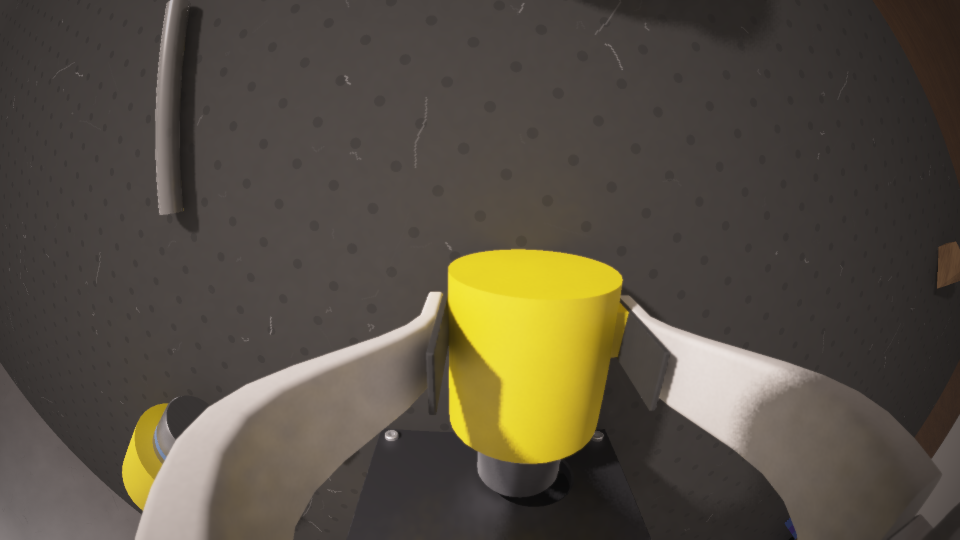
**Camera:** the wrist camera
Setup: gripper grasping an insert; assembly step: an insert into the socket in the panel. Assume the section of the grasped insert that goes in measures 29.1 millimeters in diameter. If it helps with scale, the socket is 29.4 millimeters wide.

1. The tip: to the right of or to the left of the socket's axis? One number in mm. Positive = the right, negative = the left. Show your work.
Tip at [517, 469], socket at [532, 475]
Gap along the axis ≈ 2.2 mm
Pushed straight in, it lands at [517, 473]
Its miss has a component of 15.1 px to the left
Scale that way ≈ 2.75 px/mm
Offset = 15.1 / 2.75 = 5.5 mm
Answer: -5.5
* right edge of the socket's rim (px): [571, 478]
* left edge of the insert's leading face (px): [479, 464]
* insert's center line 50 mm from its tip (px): [529, 349]
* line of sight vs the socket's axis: 44°
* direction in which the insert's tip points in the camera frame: [-0.02, 0.96, 0.28]
